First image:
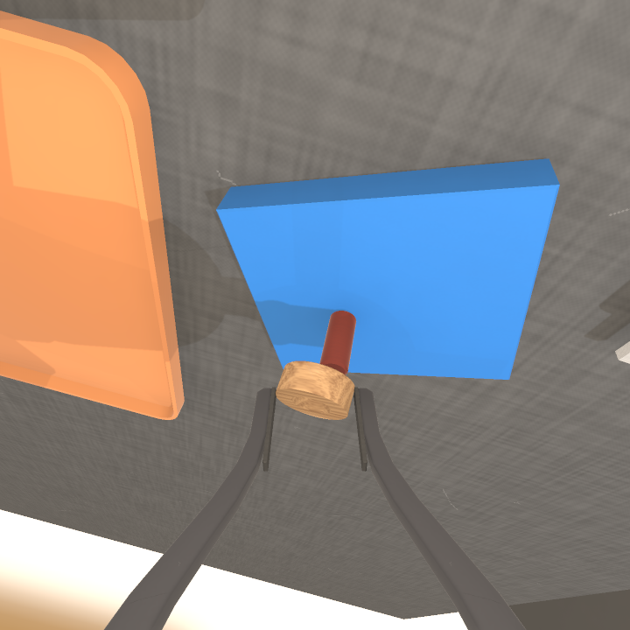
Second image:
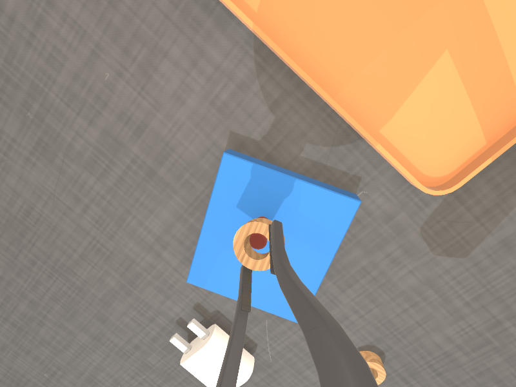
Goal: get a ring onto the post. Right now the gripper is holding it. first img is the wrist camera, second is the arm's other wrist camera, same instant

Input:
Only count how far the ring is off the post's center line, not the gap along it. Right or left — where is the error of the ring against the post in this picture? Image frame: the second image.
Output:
Right
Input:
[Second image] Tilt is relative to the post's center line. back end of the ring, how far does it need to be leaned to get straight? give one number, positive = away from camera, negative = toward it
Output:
+8.7°
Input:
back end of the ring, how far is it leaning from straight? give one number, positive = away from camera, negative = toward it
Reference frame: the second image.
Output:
-8.7°
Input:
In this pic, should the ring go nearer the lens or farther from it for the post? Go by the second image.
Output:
Farther
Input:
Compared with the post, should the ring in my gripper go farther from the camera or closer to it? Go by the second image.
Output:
It should go farther from the camera.
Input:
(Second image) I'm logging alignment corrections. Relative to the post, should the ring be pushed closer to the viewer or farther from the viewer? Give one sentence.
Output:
It should be pushed farther from the viewer.
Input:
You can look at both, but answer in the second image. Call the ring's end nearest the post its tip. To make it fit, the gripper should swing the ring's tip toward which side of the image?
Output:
Left
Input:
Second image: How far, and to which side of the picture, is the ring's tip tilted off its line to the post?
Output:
9.8° to the right
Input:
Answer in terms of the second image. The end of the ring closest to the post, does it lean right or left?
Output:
It leans right.
